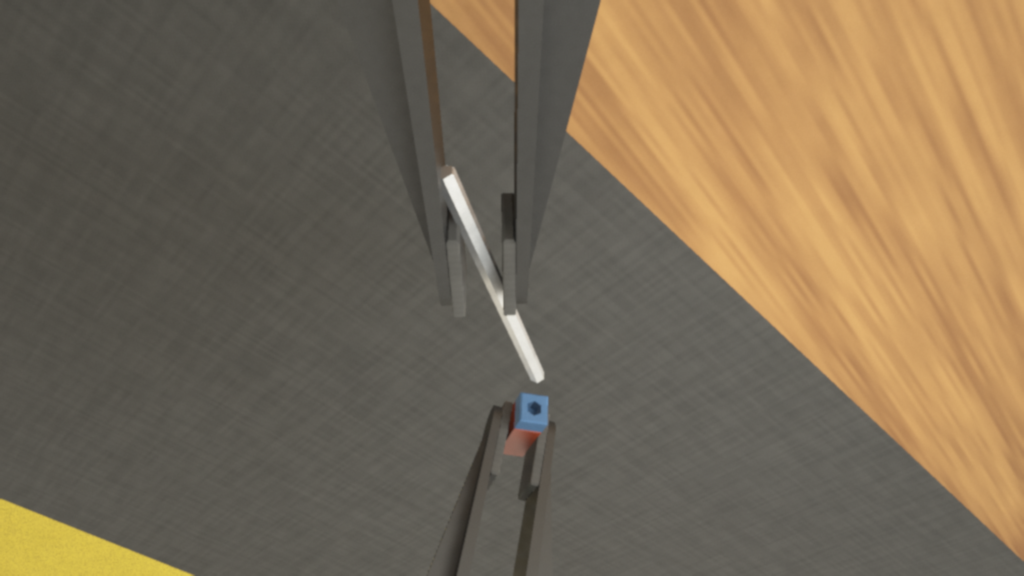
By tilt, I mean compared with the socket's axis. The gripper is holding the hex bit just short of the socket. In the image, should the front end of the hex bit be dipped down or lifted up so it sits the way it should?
up
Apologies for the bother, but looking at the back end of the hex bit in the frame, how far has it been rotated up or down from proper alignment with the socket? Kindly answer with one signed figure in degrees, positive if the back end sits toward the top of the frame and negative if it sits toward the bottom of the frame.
+2°
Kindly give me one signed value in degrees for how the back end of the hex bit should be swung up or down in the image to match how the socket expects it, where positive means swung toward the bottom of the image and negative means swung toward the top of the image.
+2°
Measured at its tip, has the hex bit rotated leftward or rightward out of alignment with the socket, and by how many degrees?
Rightward, 28°
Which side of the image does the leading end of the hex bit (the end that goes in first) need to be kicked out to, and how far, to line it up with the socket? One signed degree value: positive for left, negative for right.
28°
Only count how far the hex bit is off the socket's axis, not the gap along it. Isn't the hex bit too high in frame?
Yes
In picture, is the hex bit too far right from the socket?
No
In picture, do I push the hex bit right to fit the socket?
Yes
